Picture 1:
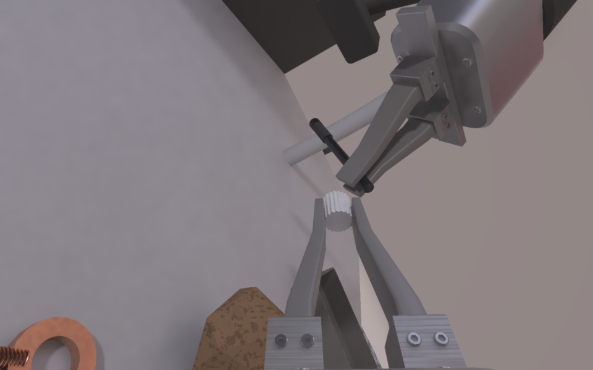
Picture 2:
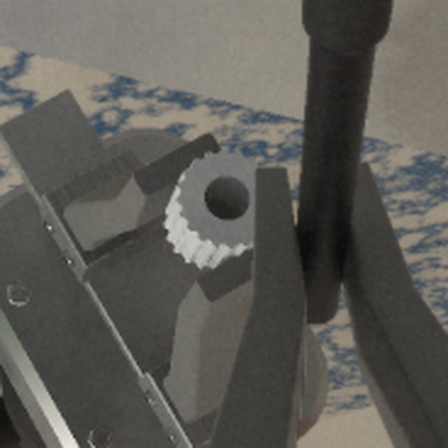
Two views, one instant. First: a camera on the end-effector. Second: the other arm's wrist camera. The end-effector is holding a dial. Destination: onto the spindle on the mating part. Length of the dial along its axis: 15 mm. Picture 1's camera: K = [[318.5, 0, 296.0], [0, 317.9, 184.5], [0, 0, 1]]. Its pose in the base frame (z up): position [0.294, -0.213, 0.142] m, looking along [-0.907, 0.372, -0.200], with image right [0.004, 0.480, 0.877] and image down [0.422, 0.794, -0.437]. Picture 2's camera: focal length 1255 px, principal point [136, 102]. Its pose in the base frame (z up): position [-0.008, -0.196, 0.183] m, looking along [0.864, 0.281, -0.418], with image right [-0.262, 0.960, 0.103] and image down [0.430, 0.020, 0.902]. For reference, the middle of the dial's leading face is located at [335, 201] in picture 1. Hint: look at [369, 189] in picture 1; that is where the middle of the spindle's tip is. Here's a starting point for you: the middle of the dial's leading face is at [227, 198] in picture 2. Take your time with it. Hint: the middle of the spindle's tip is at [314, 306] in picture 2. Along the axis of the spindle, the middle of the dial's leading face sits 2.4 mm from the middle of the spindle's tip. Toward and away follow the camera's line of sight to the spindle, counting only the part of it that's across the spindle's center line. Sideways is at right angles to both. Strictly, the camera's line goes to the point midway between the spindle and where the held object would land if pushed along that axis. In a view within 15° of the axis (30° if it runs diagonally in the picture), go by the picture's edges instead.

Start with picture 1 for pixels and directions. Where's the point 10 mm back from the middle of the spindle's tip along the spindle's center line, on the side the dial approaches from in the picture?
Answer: [379, 200]
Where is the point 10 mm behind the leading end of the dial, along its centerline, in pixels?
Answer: [337, 214]
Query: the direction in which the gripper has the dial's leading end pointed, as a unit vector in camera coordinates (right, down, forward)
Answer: [0.01, -0.61, 0.80]
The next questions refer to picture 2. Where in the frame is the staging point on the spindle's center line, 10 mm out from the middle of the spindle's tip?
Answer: [310, 338]
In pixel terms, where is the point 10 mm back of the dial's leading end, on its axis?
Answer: [216, 215]
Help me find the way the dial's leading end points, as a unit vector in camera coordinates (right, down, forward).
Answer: [0.09, -0.32, -0.94]
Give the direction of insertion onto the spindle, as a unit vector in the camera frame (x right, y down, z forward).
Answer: [-0.07, -0.56, -0.82]
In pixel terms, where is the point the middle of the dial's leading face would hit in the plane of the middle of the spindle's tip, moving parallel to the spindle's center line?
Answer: [227, 189]
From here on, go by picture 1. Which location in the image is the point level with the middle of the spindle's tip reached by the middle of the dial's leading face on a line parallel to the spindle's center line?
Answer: [333, 198]
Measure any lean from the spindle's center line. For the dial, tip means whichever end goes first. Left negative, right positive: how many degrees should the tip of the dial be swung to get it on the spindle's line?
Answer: -16°
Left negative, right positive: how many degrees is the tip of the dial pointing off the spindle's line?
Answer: 16°
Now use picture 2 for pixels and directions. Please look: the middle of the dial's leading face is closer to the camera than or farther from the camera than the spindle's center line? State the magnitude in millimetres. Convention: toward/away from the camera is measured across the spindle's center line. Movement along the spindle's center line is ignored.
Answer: 17.1 mm farther
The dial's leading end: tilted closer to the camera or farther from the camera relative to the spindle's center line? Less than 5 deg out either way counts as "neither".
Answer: closer
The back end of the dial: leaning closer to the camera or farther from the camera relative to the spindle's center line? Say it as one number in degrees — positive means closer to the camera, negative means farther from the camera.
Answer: -15
